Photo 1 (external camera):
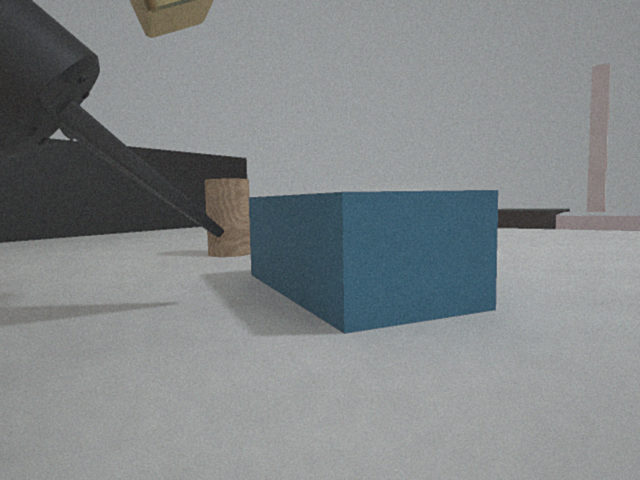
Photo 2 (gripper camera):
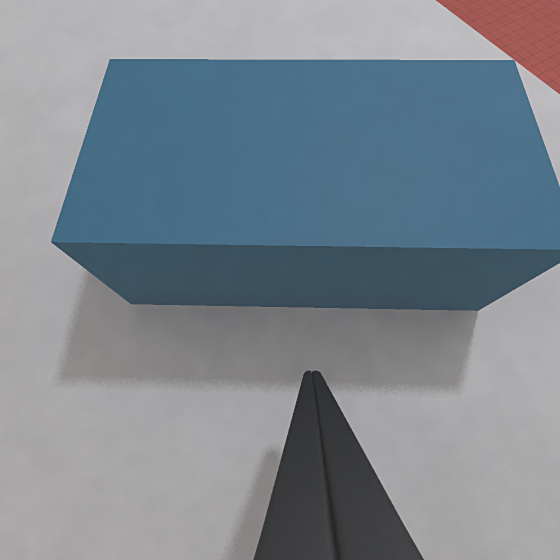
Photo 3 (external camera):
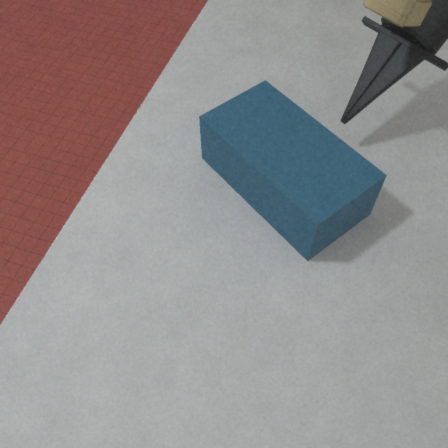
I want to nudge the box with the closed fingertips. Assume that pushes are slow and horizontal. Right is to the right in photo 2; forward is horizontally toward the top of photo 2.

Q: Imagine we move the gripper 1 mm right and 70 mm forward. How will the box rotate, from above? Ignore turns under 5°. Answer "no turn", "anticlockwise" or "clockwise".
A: no turn

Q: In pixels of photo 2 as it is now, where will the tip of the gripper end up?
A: [307, 209]
